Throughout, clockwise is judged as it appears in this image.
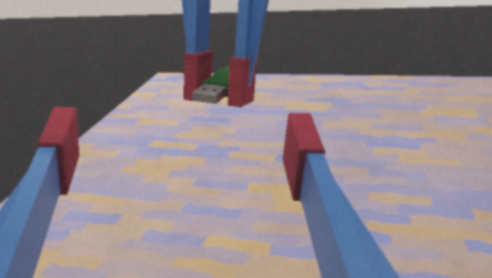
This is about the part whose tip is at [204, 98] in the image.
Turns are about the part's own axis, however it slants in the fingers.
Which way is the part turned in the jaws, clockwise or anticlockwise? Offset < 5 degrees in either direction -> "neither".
neither
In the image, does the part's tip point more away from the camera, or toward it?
Toward
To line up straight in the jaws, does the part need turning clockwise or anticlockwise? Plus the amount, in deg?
1 degree clockwise
